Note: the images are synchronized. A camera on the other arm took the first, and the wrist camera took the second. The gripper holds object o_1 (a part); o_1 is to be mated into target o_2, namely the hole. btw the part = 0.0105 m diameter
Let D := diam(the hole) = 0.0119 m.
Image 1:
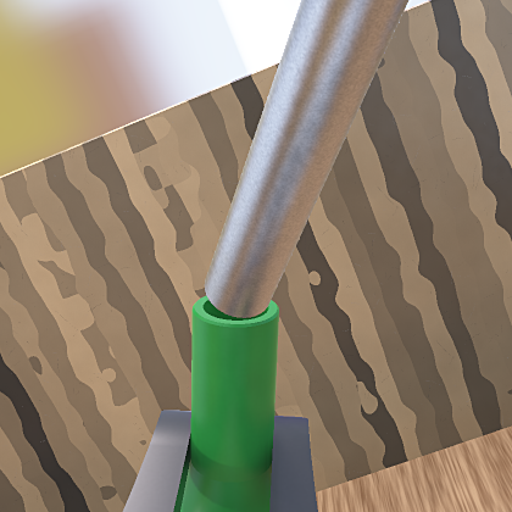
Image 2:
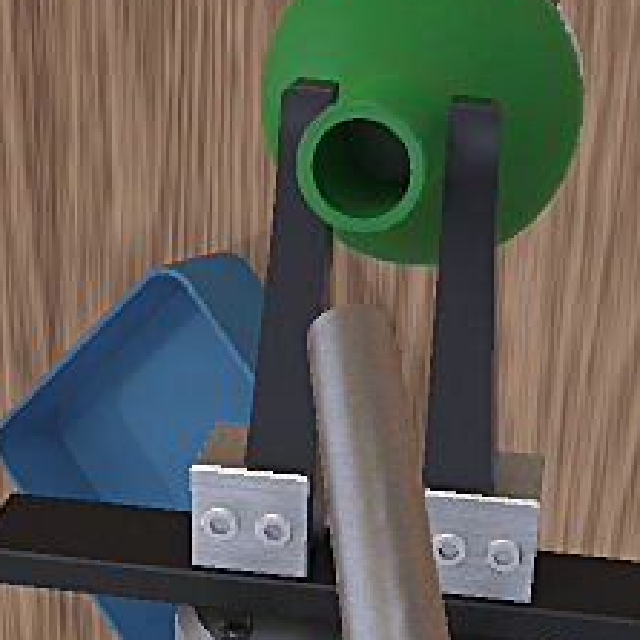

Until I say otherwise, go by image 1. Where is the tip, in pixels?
(238, 289)
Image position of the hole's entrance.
(235, 306)
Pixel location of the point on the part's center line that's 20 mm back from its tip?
(274, 199)
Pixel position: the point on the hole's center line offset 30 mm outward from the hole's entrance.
(240, 142)
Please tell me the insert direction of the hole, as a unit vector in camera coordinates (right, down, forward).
[-0.04, 0.96, 0.26]
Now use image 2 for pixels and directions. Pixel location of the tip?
(351, 337)
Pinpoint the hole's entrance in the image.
(361, 169)
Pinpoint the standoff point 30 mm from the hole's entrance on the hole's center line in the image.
(320, 213)
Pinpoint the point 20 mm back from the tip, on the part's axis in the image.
(370, 464)
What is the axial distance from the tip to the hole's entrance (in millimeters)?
11
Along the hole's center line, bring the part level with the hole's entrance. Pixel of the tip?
(364, 316)
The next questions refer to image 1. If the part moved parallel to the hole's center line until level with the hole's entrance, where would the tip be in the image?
(236, 352)
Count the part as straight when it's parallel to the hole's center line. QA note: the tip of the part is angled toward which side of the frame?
Left
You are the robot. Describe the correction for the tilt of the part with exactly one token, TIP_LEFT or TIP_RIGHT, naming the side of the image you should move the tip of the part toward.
TIP_RIGHT
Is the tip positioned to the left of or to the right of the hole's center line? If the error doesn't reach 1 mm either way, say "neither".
neither
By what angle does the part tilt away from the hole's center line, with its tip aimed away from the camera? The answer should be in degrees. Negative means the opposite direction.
30
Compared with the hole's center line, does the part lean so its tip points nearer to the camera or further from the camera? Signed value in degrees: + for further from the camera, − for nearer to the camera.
30
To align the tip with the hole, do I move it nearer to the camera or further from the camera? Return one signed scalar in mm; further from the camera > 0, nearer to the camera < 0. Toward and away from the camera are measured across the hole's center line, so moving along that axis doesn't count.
18
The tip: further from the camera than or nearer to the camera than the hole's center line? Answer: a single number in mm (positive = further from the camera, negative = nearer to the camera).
-18
